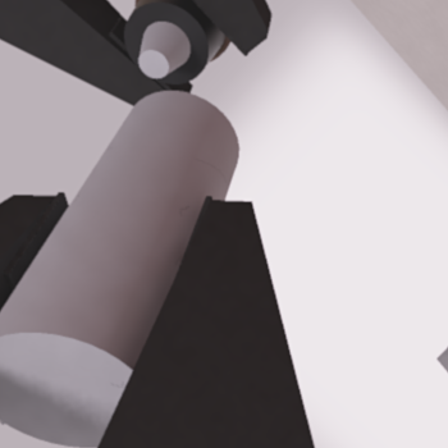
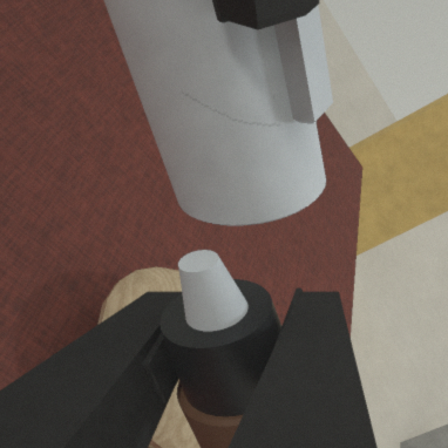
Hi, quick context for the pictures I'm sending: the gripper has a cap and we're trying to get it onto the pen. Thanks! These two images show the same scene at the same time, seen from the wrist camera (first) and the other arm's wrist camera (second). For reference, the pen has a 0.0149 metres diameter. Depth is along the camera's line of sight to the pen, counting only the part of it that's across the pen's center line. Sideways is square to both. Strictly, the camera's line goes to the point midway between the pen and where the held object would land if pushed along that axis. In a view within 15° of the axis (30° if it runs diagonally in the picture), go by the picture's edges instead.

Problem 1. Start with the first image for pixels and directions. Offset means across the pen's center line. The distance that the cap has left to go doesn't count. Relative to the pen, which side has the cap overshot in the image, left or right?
Right
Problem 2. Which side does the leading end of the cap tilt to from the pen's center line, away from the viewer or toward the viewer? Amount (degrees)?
0°
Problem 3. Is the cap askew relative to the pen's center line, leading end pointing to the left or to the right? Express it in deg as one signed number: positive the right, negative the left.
0
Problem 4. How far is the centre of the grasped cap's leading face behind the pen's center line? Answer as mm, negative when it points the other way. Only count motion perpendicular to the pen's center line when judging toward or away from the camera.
8
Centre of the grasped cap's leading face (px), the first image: (183, 142)
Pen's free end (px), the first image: (153, 64)
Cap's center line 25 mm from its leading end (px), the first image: (137, 238)
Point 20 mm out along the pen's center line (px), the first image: (111, 128)
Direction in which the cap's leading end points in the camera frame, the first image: [0.02, -0.64, 0.76]
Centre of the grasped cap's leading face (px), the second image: (254, 188)
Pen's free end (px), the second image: (198, 260)
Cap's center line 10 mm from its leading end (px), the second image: (232, 109)
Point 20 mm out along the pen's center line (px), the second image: (133, 84)
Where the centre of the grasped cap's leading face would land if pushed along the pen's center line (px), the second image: (260, 210)
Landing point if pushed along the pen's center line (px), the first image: (188, 132)
